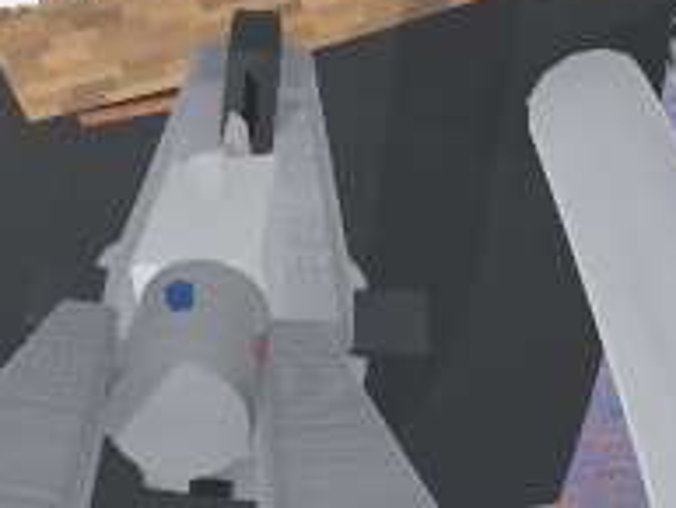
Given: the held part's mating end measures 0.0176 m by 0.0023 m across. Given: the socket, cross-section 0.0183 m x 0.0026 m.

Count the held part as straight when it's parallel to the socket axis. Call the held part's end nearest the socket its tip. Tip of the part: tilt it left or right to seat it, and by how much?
Left by 3.2°

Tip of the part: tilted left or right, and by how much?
Right by 3.2°

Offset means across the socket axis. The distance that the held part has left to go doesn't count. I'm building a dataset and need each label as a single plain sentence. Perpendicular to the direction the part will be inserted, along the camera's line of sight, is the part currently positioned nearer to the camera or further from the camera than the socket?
It is positioned further from the camera.

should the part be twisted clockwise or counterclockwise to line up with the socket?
clockwise
